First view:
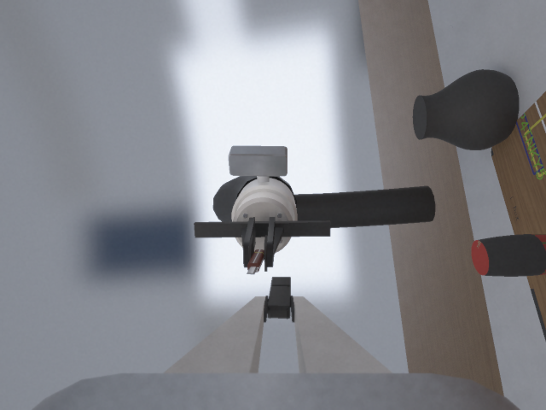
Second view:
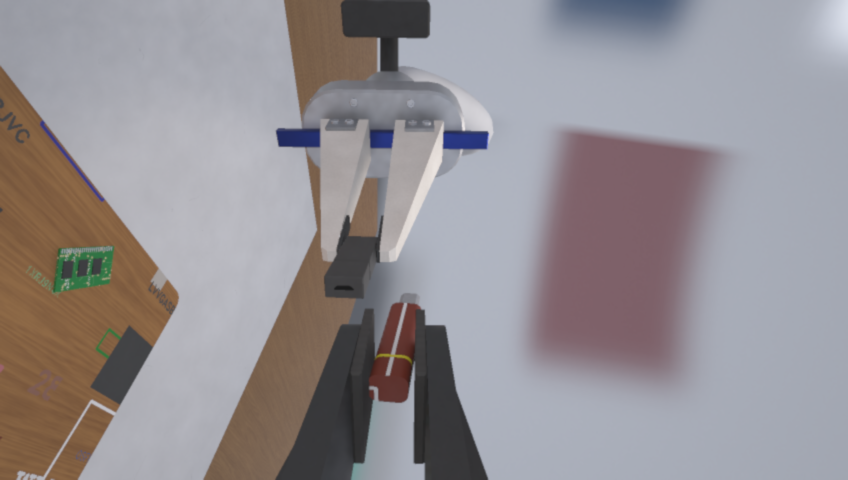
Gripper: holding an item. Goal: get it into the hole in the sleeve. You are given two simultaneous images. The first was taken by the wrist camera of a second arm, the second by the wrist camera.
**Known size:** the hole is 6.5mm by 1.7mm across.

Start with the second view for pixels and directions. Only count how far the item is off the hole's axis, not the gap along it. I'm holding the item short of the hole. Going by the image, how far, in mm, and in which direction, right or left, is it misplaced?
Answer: 20 mm, right

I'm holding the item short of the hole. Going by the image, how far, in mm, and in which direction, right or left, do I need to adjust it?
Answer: 20 mm, left

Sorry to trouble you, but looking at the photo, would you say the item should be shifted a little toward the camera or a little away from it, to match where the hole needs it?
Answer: away

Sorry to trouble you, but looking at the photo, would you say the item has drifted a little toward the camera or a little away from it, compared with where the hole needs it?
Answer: toward

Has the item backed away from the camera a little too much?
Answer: No

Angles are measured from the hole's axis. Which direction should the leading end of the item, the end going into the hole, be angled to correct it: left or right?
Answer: left

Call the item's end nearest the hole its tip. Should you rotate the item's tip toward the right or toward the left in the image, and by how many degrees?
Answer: Toward the left, 2.6°

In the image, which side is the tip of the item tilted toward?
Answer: Right

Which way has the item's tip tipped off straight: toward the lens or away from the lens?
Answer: Toward the lens, by 2.4°.

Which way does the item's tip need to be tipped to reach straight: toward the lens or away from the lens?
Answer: Away from the lens, by 2.4°.
